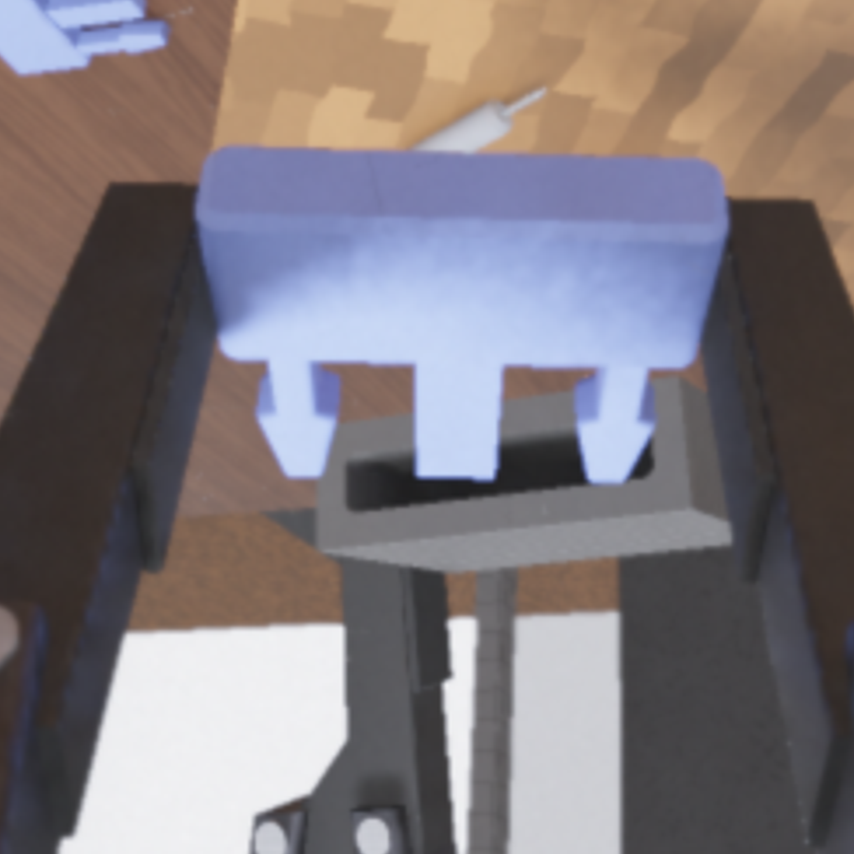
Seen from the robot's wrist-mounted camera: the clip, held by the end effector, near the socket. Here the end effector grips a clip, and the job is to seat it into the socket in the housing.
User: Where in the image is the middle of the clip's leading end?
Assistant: (456, 453)
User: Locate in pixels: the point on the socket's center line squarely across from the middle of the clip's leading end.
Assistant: (395, 434)
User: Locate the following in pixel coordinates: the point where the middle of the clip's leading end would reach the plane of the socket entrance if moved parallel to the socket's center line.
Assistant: (548, 483)
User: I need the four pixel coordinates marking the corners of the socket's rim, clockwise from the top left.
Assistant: (344, 454), (649, 414), (655, 477), (345, 514)
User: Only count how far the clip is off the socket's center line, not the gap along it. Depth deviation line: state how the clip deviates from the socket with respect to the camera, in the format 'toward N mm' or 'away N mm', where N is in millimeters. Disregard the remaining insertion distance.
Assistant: toward 7.3 mm
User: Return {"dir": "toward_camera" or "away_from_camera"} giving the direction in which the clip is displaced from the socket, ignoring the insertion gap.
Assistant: {"dir": "toward_camera"}
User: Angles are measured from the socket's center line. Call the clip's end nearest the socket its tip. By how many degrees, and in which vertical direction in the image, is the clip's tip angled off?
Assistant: 26° down
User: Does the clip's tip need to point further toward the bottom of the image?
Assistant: No
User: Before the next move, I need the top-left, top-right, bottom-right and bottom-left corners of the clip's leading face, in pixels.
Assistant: (289, 425), (623, 432), (625, 482), (284, 475)
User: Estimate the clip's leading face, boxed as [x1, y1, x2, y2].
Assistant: [284, 425, 625, 482]
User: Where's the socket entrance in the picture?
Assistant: (493, 465)
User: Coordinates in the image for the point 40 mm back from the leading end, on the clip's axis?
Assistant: (463, 218)
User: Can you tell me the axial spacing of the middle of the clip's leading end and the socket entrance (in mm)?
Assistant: 25.2 mm
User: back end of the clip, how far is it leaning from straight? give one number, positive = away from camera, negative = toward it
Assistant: -18°
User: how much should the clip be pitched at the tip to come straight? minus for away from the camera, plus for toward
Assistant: +18°
